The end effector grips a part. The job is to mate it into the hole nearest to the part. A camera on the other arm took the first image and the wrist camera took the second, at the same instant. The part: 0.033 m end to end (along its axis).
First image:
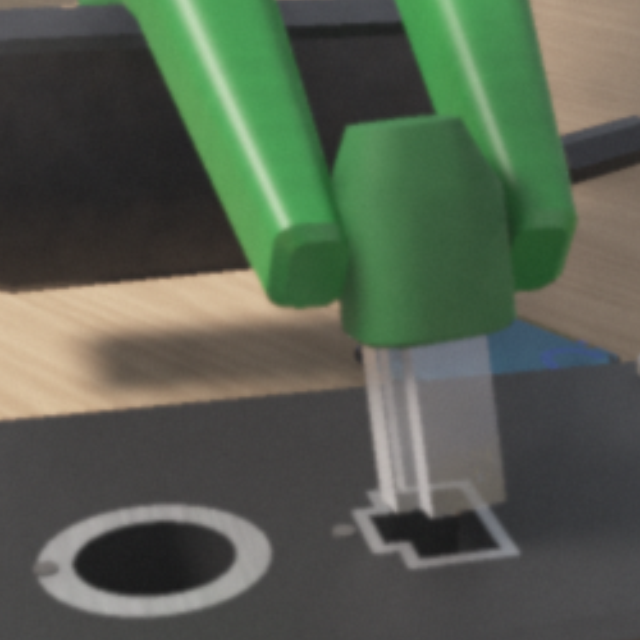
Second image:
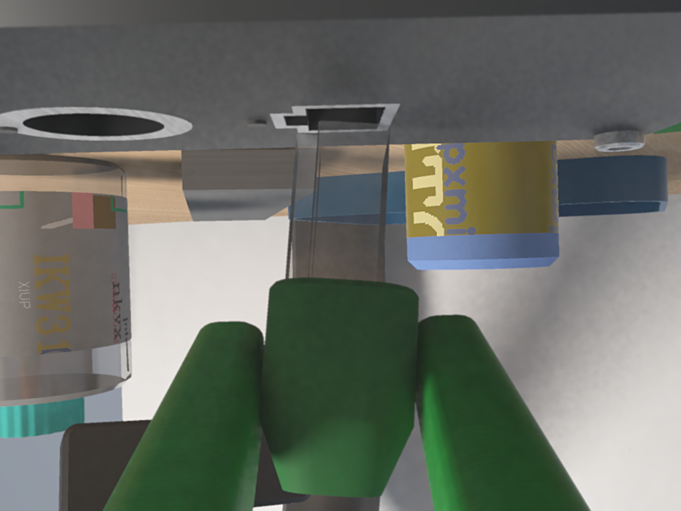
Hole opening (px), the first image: [440, 522]
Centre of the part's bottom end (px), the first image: [450, 495]
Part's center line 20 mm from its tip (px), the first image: [422, 272]
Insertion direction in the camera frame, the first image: [-0.06, 0.94, 0.33]
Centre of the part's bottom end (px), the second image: [352, 144]
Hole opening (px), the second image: [344, 119]
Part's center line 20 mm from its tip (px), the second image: [340, 345]
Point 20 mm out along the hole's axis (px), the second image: [349, 320]
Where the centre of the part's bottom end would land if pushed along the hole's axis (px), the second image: [352, 119]
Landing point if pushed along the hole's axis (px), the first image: [449, 520]
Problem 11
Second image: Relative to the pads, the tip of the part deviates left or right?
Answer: Right
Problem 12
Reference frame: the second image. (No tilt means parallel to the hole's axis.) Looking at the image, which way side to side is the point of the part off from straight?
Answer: Right
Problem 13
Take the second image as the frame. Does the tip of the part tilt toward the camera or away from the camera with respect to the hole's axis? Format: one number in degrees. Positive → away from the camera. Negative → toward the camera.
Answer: 13
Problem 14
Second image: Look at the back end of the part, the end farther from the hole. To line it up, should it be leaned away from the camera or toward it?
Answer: Away
